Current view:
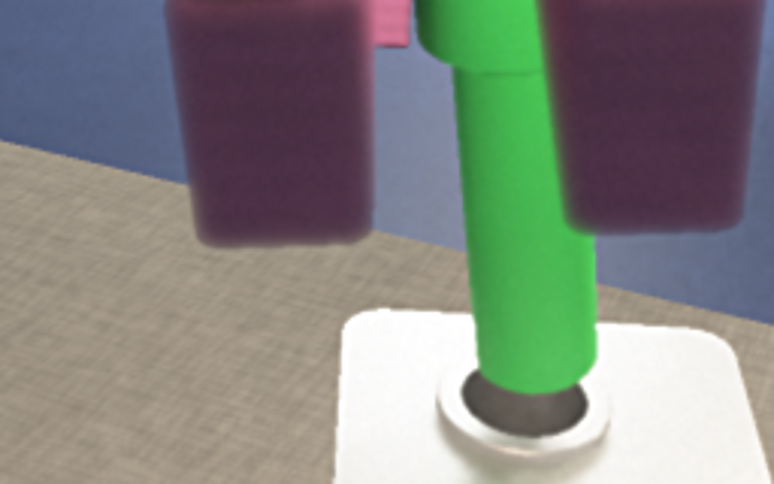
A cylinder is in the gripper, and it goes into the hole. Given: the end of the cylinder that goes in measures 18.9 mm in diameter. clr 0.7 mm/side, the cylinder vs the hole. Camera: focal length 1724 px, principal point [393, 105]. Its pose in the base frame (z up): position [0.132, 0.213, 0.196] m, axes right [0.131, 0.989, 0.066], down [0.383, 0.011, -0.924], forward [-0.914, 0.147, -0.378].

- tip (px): [537, 358]
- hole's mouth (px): [524, 396]
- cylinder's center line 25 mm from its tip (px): [528, 222]
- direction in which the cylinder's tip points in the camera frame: [0.09, 0.87, 0.48]
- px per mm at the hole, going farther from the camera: 3.9
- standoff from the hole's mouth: 0.72 cm
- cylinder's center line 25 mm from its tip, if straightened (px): [554, 219]
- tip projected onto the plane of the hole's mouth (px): [532, 396]
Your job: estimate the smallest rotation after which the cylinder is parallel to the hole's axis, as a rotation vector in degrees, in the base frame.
[-9, -1, 1]
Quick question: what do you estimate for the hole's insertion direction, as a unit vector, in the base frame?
[-0.09, 0.01, -1.00]
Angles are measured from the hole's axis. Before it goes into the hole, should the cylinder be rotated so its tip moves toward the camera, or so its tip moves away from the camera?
It should be rotated so its tip moves toward the camera.
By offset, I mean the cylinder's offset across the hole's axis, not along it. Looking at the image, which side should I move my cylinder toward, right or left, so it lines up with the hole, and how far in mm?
Left, 1.2 mm
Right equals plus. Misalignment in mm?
1.2 mm
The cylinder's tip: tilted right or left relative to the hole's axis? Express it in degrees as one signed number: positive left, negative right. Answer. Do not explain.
-9
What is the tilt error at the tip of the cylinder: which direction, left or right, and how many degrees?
Right, 9°
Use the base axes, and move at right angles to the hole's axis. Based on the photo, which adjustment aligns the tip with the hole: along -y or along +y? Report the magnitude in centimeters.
0.13 cm -y
